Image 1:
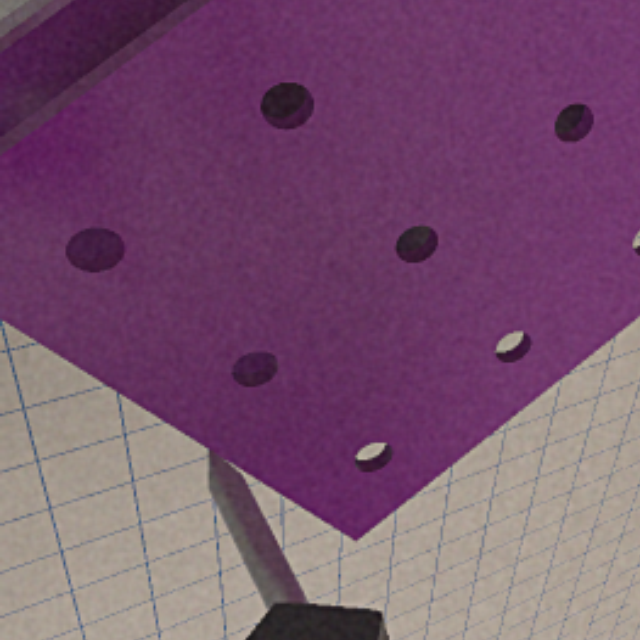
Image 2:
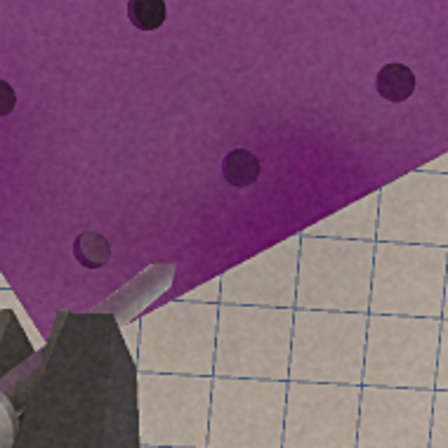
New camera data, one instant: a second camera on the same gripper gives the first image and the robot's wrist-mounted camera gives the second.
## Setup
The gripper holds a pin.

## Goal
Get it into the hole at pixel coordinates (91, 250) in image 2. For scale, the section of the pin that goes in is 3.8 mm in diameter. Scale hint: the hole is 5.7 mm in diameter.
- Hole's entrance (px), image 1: (95, 250)
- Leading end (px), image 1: (210, 452)
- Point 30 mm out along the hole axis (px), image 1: (172, 423)
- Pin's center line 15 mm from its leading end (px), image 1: (253, 537)
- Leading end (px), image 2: (174, 264)
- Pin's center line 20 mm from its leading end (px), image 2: (110, 315)
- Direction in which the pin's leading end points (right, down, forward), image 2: [0.09, -0.15, 0.98]
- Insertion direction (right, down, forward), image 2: [0.05, -0.17, 0.98]
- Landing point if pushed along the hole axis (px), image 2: (210, 229)
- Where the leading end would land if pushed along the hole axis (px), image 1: (169, 362)
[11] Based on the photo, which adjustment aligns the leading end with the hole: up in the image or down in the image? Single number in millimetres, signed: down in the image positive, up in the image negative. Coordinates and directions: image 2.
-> 3.4
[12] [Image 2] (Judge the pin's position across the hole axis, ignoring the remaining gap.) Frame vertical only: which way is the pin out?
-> Toward the top
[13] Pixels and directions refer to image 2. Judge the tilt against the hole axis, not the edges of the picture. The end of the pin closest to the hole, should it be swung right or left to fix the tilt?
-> It should be swung left.
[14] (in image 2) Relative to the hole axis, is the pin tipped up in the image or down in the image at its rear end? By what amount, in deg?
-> 1° up
